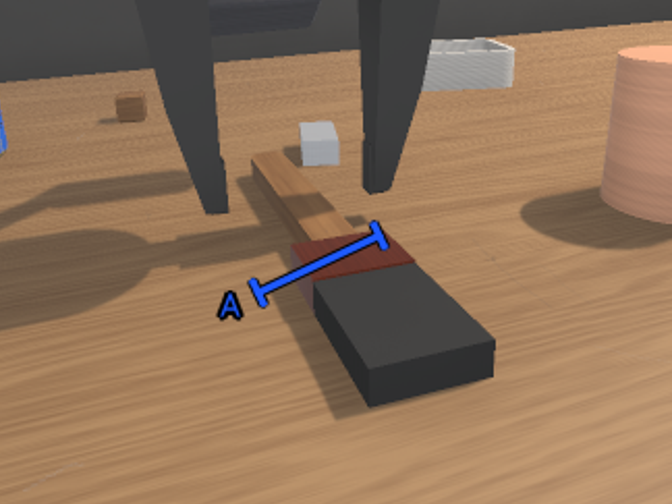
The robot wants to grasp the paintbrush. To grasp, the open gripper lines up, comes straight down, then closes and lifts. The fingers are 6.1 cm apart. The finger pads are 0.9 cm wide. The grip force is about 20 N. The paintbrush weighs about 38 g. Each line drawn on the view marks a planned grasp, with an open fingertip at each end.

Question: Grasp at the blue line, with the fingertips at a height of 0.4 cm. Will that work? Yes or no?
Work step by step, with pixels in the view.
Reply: Open fingertips: (258, 292) and (379, 235)
Way in: clear.
The fingers overlap it by 0.9 cm from their tips.
Width at the pads: 3.3 cm
Once gripped, the pads press on it about 20° from head-on.
Weight: about 38 g
Center of mass: (331, 245), 0.9 cm horizontally from the middle of where it's gripped
The pads can hold that.
Answer: Yes
